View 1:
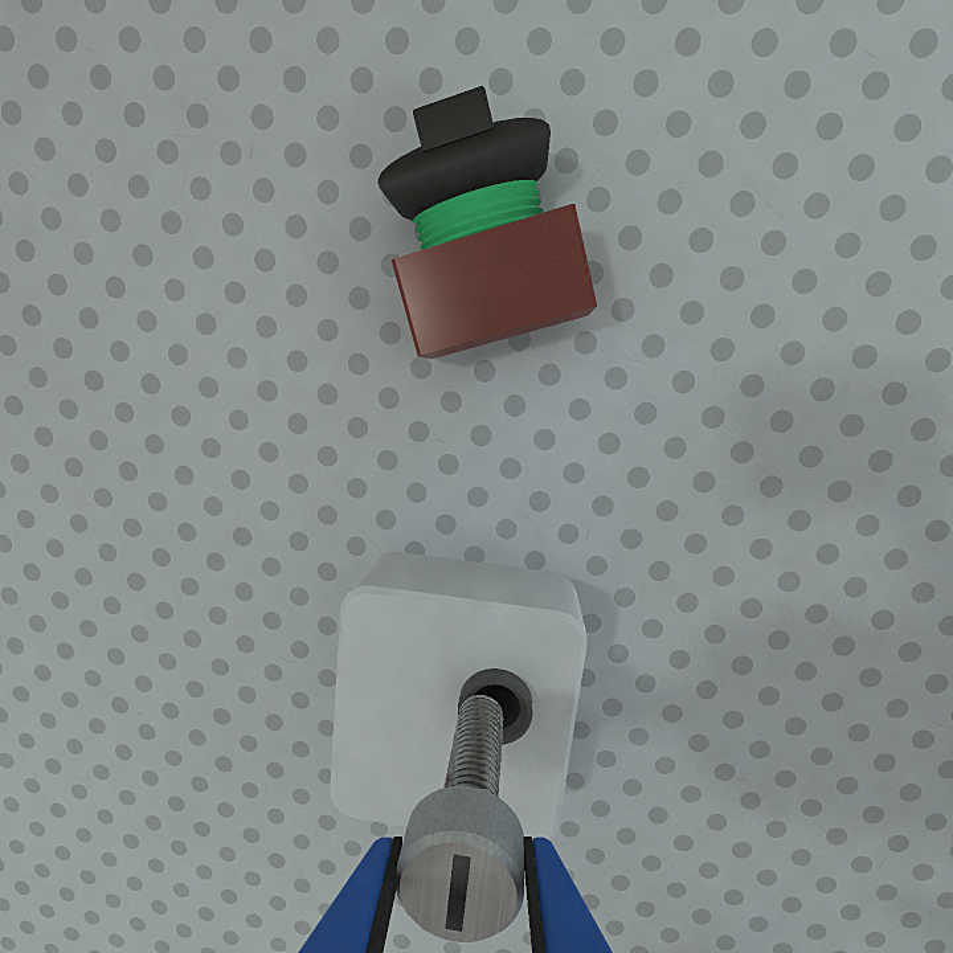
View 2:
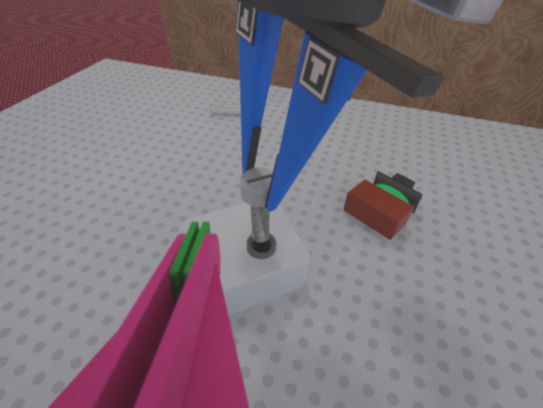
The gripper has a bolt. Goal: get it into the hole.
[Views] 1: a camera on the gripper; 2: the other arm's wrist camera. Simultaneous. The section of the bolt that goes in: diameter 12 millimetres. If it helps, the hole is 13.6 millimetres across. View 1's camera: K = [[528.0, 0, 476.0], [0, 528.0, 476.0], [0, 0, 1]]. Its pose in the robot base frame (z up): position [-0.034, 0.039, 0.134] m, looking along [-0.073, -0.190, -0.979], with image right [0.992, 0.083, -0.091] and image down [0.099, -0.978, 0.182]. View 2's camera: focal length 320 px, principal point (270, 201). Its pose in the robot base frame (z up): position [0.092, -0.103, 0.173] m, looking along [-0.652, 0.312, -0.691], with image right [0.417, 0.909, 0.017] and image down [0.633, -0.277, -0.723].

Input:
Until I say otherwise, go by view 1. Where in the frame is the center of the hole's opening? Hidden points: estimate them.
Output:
(494, 711)

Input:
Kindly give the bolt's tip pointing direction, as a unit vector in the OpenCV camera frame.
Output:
[0.09, -0.18, 0.98]

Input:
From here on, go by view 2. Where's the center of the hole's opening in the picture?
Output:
(261, 242)

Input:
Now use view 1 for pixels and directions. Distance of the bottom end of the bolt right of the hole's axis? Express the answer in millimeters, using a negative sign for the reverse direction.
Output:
-4

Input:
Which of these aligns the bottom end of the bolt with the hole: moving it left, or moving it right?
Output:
right

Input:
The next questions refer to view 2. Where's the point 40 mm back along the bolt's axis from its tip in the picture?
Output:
(260, 191)

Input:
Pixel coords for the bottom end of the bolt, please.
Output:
(260, 235)

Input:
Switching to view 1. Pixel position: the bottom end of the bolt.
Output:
(481, 714)

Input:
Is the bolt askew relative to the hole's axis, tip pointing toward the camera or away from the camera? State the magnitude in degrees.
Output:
0 degrees

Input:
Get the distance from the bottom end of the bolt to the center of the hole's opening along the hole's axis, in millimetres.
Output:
3 mm

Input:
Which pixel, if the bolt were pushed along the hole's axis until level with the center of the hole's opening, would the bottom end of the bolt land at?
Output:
(482, 707)

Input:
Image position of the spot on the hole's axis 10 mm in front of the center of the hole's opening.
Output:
(492, 736)

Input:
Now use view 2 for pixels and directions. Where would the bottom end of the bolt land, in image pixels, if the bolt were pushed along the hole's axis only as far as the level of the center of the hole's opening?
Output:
(260, 238)

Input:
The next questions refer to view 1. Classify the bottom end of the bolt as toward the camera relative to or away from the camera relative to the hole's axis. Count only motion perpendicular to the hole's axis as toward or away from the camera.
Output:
toward

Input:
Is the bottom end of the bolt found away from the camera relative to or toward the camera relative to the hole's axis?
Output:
toward
